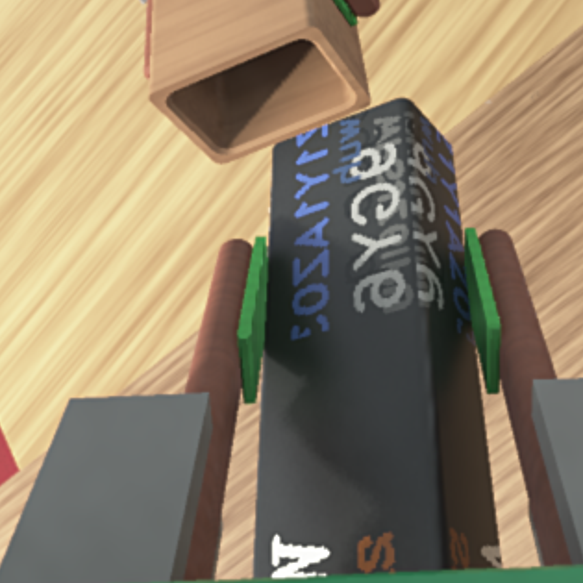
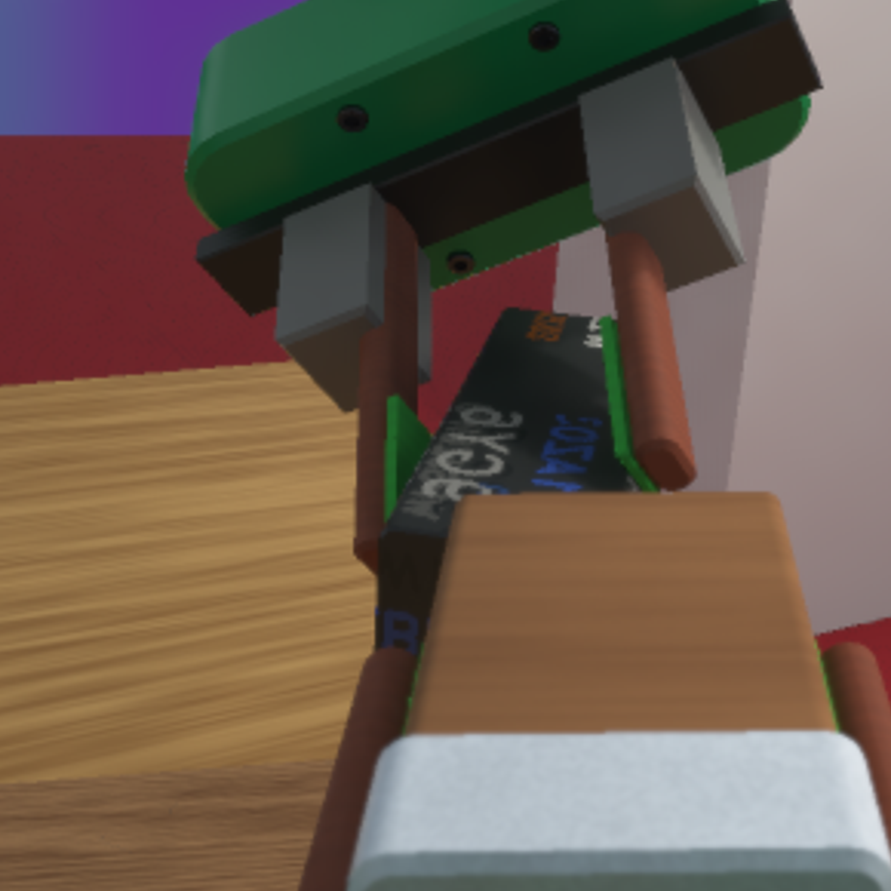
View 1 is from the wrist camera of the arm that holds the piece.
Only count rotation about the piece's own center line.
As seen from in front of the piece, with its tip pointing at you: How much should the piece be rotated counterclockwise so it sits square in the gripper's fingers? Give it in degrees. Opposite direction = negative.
29
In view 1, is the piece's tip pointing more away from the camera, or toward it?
Away
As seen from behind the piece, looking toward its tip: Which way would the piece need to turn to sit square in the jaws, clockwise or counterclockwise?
Clockwise
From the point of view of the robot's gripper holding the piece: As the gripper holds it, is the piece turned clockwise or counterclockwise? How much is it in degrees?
29° counterclockwise
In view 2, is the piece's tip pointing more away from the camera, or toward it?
Toward
